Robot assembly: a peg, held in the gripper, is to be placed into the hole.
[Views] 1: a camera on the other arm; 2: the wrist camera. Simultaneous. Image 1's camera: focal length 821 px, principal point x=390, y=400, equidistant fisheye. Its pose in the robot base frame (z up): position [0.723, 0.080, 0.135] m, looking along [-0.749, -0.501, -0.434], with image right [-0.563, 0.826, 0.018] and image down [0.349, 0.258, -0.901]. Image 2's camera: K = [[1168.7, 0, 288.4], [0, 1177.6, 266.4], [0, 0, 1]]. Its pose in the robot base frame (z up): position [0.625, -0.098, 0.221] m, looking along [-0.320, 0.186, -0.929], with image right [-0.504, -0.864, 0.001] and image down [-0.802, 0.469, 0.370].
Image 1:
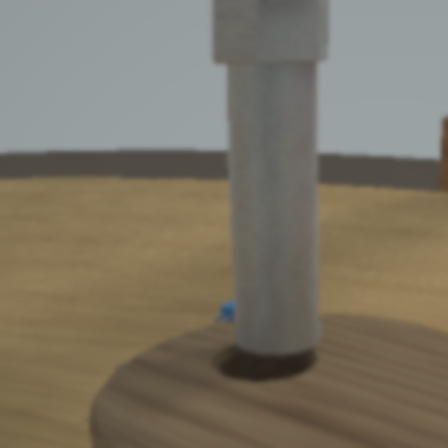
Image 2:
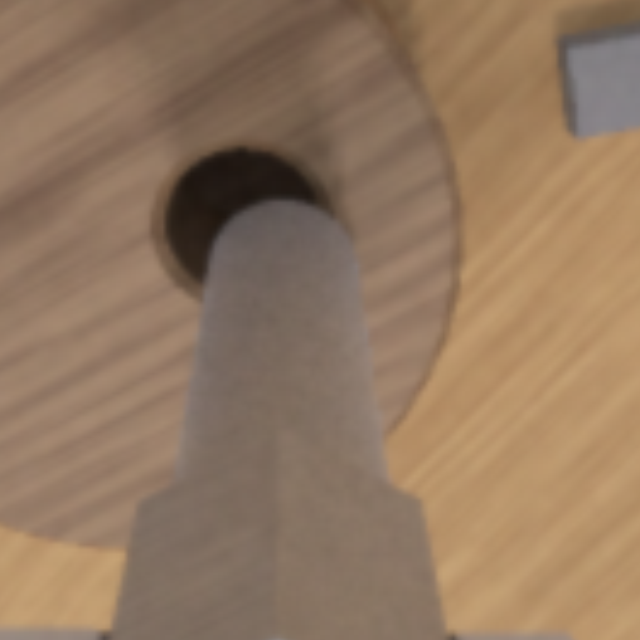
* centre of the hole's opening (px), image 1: x=264, y=359
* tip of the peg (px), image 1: x=278, y=338
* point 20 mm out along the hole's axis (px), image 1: x=261, y=288
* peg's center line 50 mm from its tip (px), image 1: x=273, y=158
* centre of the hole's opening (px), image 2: x=242, y=228
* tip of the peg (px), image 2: x=283, y=271
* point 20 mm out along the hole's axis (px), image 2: x=237, y=277
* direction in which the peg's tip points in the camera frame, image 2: [0.00, -0.37, 0.93]
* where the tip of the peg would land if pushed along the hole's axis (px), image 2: x=283, y=264
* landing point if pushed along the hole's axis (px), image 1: x=278, y=348

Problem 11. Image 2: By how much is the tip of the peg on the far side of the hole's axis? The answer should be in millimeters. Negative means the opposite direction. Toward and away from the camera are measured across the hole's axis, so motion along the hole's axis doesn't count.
6

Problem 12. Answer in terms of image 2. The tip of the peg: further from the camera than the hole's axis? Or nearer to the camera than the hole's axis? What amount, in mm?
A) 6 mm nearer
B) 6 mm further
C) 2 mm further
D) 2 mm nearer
B

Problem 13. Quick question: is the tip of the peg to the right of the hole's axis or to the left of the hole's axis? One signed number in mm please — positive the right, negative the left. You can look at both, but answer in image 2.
7

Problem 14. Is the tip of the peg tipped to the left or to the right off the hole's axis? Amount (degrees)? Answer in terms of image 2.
0 degrees

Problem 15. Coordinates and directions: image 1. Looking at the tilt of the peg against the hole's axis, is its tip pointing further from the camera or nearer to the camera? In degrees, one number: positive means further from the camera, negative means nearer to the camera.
0

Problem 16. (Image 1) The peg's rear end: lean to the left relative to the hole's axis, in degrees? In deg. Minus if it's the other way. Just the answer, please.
0
